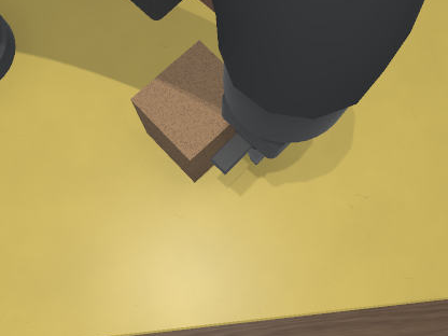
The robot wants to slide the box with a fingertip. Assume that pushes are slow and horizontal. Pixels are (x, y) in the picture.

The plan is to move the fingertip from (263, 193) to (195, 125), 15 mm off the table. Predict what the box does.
It slides along with almost no turn.
